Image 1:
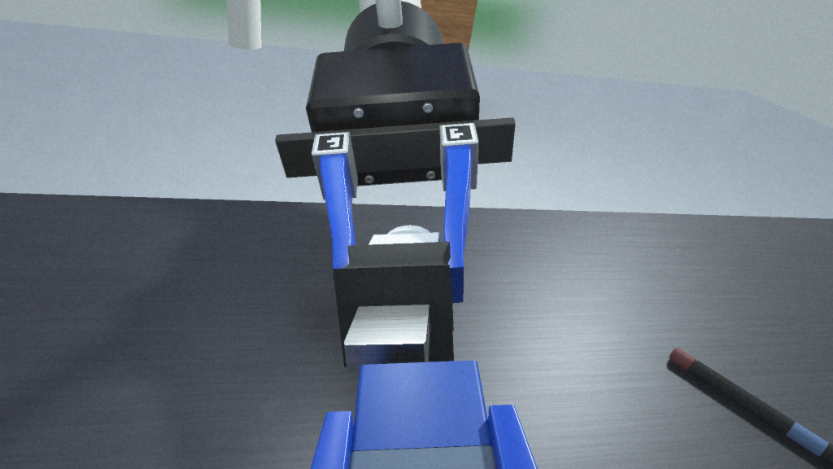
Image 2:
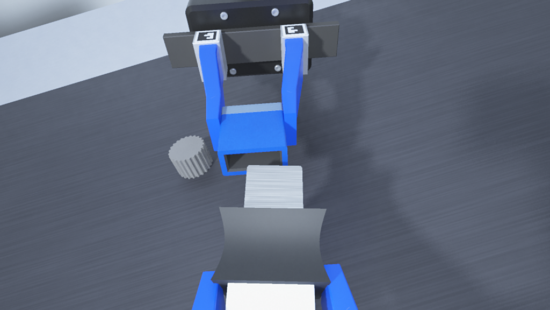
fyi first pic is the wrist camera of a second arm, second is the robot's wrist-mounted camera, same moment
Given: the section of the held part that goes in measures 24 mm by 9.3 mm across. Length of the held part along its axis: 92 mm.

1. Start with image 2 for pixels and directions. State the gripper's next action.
Tilt the held part's rear end 4° right and 13° toward the camera, pivoting on its tip. Roll it 2° counterclockwise, as seen from its rear end. Shift the held part 9.5 mm left and 3.1 mm away from the camera. Then slide it straight in.
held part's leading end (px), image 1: [385, 357]
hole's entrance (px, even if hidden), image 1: [419, 385]
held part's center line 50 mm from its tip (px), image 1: [401, 289]
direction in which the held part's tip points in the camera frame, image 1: [-0.07, 0.29, -0.95]
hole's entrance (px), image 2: [253, 161]
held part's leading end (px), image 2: [274, 170]
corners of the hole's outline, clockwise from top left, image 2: [225, 156], [279, 152], [280, 166], [229, 170]
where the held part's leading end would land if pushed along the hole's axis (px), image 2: [273, 156]
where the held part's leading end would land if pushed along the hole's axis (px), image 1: [384, 380]
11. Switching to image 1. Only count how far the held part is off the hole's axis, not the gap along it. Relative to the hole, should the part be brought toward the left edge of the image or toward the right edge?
It should be brought toward the right edge.
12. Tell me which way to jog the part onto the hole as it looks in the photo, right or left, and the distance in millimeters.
Right, 9.7 millimeters
